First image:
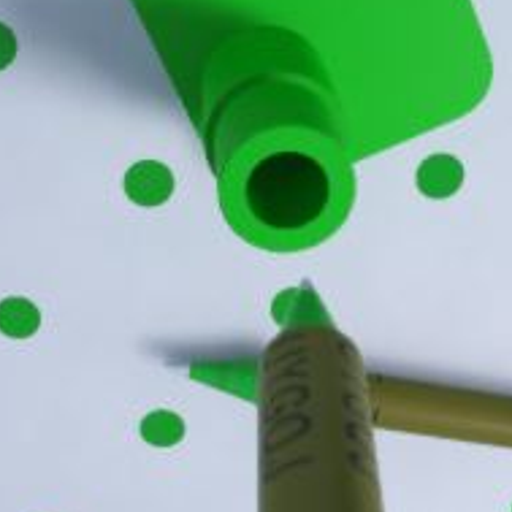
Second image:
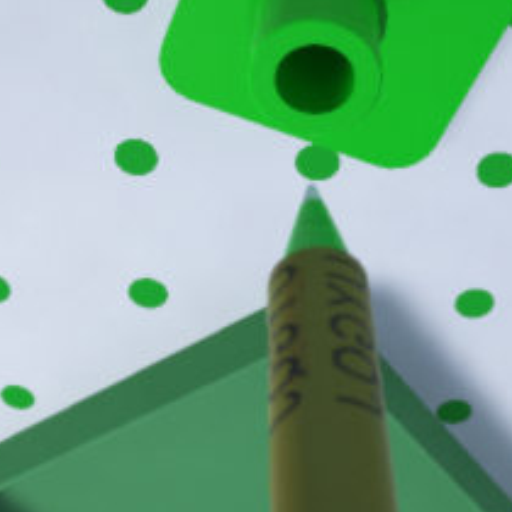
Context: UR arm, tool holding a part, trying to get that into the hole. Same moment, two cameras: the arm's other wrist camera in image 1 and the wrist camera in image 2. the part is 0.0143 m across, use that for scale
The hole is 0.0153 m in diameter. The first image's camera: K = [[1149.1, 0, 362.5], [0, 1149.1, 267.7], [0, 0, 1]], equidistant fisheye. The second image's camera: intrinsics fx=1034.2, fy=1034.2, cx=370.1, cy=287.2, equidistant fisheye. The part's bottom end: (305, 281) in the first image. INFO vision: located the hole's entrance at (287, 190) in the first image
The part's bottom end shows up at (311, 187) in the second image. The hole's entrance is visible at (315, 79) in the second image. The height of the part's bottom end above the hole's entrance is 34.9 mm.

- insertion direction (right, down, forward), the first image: [-0.14, -0.45, 0.88]
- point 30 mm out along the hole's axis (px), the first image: (303, 265)
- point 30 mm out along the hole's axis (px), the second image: (312, 171)
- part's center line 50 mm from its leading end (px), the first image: (318, 481)
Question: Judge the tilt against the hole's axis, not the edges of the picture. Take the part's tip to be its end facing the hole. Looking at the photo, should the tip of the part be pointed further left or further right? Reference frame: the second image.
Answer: It should be pointed further right.
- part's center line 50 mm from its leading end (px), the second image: (327, 411)
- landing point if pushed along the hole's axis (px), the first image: (286, 192)
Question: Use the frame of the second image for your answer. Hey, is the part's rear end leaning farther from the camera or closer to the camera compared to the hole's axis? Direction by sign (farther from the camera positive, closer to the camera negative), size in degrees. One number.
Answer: -3
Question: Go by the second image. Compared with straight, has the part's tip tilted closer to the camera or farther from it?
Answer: Farther from the camera.
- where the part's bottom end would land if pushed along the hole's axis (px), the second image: (314, 78)
